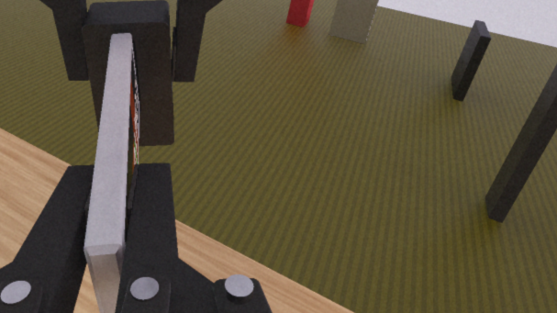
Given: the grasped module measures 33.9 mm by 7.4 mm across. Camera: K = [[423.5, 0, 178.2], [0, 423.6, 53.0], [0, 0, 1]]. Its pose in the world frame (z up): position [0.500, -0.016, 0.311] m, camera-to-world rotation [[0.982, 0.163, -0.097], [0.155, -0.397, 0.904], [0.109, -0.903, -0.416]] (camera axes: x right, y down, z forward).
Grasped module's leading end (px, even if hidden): (126,70)
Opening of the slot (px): (126,78)
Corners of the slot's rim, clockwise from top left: (111,40), (133,39), (140,112), (120,113)
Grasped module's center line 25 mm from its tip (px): (123,111)
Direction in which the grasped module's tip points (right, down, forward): [-0.07, -0.52, 0.85]
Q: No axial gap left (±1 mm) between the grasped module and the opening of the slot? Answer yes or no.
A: Yes
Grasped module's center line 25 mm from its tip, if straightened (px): (120,111)
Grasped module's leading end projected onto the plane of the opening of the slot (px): (126,70)
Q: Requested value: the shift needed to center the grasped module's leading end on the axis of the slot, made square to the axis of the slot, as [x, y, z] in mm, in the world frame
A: [0.4, 0.5, -3.9]
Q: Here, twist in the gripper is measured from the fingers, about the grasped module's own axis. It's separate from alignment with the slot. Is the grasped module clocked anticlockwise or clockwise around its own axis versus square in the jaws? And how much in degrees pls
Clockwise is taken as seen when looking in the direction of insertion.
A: 1° anticlockwise
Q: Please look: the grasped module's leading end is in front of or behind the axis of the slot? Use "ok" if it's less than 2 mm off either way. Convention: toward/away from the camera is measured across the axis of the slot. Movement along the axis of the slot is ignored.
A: In front
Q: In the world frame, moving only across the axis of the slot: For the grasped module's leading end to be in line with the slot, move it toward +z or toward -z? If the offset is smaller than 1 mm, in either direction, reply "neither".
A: -z
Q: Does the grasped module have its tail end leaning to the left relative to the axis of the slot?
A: No
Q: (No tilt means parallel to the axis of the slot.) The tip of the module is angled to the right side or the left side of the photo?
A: It is angled to the left side.
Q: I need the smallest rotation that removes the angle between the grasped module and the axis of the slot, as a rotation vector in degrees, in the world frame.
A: [0, 0, -3]
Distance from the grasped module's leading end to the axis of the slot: 0.39 cm
